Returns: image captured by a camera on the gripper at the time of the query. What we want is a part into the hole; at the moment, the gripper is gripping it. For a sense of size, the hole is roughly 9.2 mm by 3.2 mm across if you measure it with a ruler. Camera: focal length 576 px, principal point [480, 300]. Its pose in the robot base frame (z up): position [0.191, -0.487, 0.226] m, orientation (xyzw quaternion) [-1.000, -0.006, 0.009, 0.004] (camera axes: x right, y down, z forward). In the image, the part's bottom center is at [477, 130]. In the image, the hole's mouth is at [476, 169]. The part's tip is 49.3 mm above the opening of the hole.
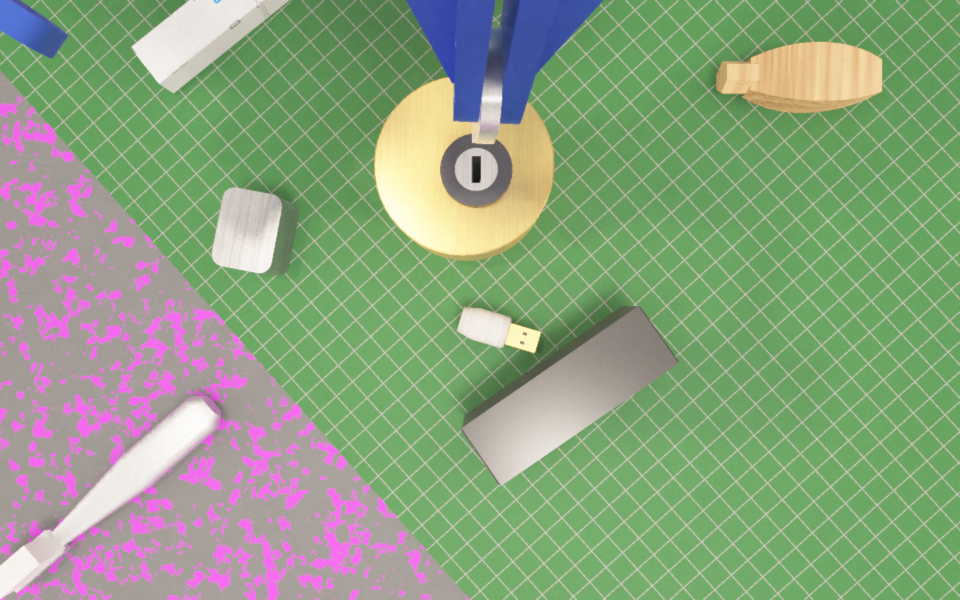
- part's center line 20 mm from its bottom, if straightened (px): [474, 102]
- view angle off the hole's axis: 13 degrees
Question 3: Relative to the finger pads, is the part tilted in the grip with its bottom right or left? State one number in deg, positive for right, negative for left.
0
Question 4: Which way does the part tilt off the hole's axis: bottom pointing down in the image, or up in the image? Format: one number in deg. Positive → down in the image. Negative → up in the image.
-2
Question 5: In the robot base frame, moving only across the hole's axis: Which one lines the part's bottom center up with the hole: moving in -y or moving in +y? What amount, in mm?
2 mm +y
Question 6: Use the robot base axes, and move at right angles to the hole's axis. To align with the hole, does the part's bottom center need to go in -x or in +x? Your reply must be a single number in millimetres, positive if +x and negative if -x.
-1
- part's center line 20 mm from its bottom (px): [483, 105]
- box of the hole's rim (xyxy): [471, 155, 481, 182]
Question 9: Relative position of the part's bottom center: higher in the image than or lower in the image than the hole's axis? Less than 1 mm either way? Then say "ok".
lower
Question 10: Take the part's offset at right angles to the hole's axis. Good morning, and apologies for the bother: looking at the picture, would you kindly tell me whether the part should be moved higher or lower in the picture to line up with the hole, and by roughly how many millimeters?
Higher, by 2 mm
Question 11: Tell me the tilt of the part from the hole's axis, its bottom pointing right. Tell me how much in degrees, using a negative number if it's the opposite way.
-5
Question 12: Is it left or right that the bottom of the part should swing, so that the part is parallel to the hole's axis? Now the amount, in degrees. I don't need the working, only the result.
5 degrees right
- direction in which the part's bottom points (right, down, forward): [-0.07, -0.02, 1.00]
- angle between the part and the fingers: 16 degrees
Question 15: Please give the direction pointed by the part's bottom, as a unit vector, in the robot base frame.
[-0.09, 0.03, -1.00]
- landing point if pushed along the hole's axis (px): [480, 173]
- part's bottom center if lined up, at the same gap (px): [471, 124]
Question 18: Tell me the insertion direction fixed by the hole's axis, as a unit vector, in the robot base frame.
[0.00, 0.00, -1.00]
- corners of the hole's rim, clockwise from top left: [471, 155], [481, 156], [480, 182], [471, 182]
